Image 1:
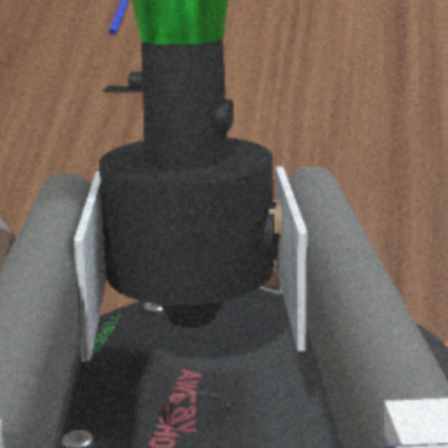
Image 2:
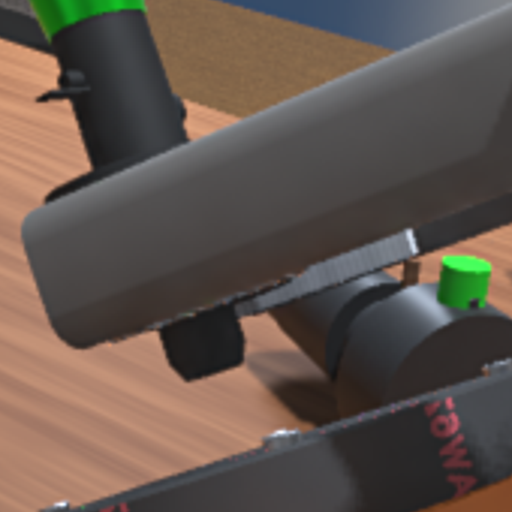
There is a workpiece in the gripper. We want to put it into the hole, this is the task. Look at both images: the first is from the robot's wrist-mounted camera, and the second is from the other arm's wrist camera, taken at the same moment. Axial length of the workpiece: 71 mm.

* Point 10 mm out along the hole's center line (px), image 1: (195,364)
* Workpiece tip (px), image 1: (192,316)
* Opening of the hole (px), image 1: (196,410)
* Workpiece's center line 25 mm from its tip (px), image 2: (164,223)

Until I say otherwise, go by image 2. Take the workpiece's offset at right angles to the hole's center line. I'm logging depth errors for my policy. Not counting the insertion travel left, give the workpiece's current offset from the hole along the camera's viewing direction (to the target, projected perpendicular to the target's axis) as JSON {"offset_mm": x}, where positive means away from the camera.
{"offset_mm": 6.2}
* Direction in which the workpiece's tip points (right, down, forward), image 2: [0.31, 0.95, 0.10]
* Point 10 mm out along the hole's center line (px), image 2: (285,376)
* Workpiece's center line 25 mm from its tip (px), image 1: (188,199)
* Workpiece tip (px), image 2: (214,373)
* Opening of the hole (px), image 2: (305,436)
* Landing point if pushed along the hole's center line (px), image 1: (193,378)
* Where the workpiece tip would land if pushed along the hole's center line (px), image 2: (241,456)

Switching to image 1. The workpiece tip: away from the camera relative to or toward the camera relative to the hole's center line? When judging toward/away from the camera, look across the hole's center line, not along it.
Away

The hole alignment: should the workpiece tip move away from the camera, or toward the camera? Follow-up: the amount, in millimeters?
12.2 mm toward
